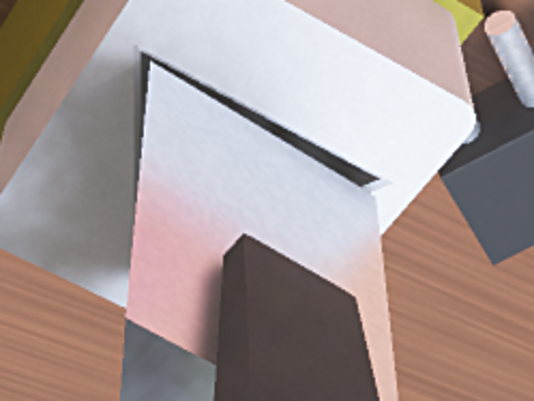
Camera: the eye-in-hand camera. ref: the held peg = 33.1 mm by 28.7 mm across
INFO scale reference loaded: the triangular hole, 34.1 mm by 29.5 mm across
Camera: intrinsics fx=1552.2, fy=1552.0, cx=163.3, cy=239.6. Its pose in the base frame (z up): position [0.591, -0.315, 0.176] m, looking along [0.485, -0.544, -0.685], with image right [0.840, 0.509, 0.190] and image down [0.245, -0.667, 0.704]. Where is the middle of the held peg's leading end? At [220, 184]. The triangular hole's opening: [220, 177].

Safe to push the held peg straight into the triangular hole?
No. Turn the held peg 3 degrees counterclockwise, as seen from its back end. Then push it straight in.
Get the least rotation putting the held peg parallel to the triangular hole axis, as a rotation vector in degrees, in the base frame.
[0, 0, 0]
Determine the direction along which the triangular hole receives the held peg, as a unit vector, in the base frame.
[0.27, 0.00, -0.96]
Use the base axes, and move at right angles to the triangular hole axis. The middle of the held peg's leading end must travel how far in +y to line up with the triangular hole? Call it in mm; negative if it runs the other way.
0
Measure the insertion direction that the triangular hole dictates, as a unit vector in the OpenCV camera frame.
[0.04, -0.61, 0.79]
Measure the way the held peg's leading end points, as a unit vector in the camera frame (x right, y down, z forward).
[0.04, -0.61, 0.79]
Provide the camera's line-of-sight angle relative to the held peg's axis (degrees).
36 degrees
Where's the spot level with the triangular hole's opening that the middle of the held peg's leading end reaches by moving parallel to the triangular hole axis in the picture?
[220, 178]
